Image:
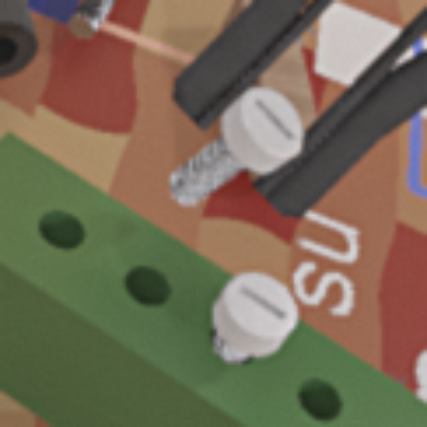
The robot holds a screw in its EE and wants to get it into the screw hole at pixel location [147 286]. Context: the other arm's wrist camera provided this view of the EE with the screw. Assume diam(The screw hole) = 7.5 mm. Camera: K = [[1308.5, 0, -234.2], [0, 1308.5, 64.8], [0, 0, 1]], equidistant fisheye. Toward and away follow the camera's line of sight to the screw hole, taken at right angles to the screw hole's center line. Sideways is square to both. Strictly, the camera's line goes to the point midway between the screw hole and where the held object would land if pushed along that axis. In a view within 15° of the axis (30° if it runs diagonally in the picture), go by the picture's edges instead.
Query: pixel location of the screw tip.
(183, 189)
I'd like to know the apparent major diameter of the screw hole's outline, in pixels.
49 px
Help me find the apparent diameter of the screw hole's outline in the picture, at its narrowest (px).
37 px
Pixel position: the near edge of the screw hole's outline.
(138, 302)
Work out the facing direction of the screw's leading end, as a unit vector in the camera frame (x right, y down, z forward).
[-0.35, 0.49, 0.80]
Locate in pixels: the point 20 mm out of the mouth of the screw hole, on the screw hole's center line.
(196, 203)
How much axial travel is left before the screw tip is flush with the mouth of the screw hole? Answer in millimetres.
6.8 mm
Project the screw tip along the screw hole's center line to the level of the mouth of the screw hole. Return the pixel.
(168, 216)
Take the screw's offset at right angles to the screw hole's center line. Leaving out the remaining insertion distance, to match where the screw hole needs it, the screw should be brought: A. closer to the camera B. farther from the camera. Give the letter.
A
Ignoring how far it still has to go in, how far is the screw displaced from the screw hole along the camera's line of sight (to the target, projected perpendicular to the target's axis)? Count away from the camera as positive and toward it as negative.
+14.9 mm
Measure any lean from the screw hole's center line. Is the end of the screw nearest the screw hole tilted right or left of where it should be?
left
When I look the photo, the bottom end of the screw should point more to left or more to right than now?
right
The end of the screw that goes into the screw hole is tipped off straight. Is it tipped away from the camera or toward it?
away
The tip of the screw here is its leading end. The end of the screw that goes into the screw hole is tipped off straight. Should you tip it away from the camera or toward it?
toward
